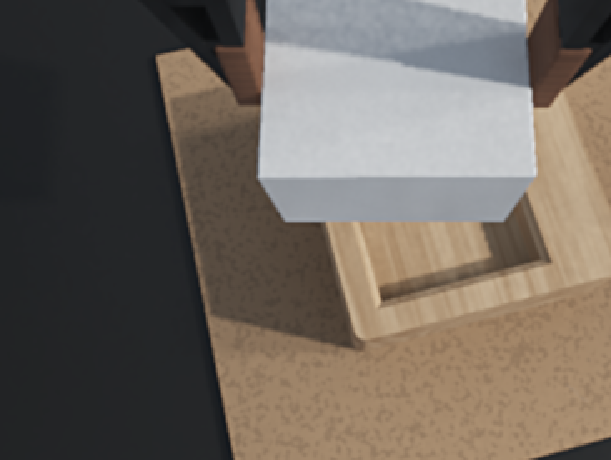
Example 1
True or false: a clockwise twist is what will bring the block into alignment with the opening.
False
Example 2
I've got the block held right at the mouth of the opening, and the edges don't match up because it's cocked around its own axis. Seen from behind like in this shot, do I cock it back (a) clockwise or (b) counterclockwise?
b
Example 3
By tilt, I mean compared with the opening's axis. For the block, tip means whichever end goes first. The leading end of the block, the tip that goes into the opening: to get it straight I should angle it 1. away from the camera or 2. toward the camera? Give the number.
2
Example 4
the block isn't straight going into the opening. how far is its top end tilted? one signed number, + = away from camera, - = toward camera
-4°
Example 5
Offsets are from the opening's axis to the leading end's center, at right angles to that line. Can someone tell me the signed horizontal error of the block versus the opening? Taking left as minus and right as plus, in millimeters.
-15.8 mm
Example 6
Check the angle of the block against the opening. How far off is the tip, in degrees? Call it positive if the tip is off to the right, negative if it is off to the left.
+2°
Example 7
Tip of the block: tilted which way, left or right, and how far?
2° to the right
